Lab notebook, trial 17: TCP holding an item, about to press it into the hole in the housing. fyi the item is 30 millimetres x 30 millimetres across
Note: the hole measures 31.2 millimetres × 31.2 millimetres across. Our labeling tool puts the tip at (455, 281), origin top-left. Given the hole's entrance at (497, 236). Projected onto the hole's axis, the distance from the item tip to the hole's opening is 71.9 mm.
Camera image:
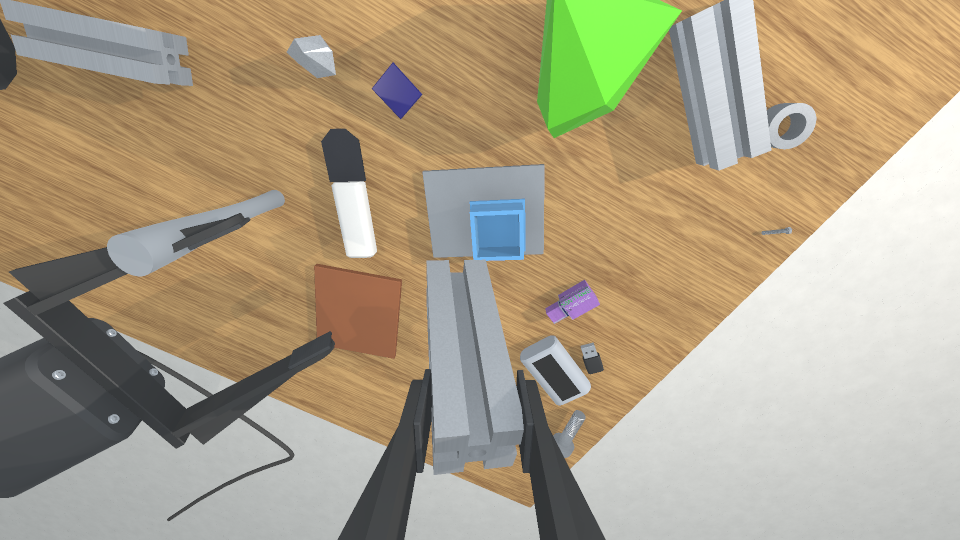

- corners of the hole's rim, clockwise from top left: (474, 216), (519, 214), (519, 256), (477, 257)
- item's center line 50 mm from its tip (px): (465, 360)
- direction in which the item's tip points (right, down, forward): [-0.14, -0.65, 0.74]
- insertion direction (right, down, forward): [0.08, -0.42, 0.91]
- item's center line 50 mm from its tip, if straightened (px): (437, 337)
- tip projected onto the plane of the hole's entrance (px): (468, 236)
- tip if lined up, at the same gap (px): (493, 281)
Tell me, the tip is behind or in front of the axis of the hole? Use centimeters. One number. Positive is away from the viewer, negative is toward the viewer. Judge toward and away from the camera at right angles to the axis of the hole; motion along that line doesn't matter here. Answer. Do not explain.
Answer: +0.46
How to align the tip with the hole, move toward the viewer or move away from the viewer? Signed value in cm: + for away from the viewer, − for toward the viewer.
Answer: -0.46
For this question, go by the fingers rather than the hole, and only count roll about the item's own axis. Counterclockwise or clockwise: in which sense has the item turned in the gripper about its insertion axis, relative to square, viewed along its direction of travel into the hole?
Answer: Clockwise
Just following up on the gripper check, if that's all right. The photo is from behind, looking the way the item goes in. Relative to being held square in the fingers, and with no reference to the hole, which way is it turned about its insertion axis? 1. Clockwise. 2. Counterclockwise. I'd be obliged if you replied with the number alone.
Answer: 1
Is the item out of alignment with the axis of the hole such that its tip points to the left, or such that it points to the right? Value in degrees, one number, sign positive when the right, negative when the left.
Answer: -15.0
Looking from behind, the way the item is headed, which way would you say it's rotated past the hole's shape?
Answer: Clockwise.
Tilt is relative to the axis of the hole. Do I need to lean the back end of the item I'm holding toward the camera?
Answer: Yes.
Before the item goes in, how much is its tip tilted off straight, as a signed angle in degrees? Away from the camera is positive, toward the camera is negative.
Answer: -14.2°
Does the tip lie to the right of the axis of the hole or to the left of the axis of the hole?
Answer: left
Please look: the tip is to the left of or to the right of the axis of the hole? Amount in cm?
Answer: left, 2.00 cm
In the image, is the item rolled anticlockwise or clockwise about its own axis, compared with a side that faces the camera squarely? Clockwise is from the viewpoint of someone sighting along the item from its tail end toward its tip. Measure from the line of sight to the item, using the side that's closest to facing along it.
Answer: clockwise
